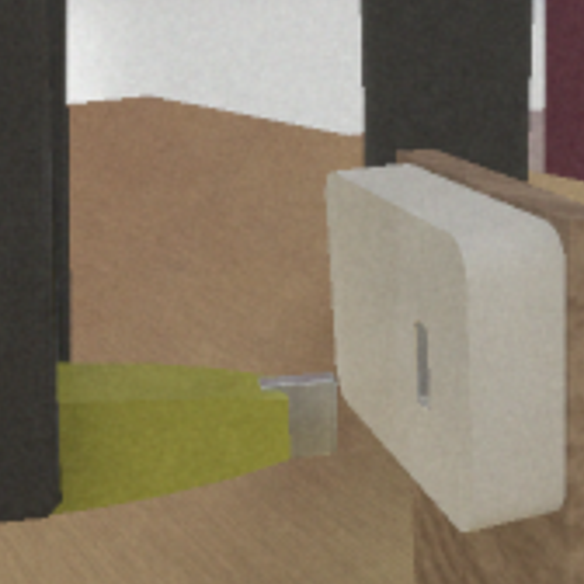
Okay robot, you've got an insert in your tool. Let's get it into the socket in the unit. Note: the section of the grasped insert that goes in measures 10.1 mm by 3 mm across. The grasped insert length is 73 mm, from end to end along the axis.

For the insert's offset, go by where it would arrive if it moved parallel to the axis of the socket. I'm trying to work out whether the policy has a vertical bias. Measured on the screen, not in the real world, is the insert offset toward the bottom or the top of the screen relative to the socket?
Bottom

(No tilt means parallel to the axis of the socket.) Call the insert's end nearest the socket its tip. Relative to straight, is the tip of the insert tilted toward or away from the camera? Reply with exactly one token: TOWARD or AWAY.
TOWARD

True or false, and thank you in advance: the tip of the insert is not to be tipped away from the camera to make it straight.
False

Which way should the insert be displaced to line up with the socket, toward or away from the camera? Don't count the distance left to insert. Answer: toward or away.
toward

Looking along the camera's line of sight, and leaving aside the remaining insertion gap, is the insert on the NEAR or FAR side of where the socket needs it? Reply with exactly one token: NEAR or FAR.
FAR

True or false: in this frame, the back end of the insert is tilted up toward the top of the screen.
True

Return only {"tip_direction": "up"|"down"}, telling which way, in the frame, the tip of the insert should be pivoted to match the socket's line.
{"tip_direction": "up"}
